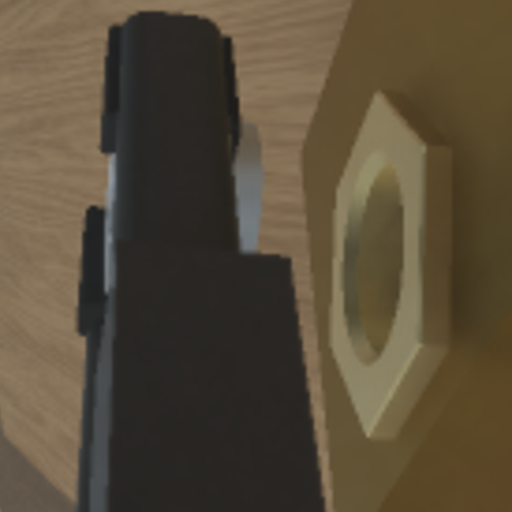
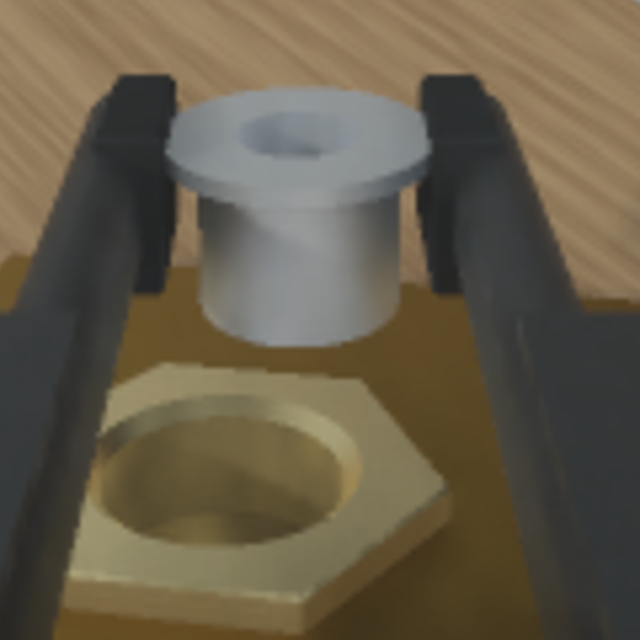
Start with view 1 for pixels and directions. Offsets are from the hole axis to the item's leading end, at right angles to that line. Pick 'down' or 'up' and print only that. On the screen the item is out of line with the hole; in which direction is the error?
up
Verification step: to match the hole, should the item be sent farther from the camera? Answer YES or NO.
YES
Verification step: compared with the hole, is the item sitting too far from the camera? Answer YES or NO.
NO
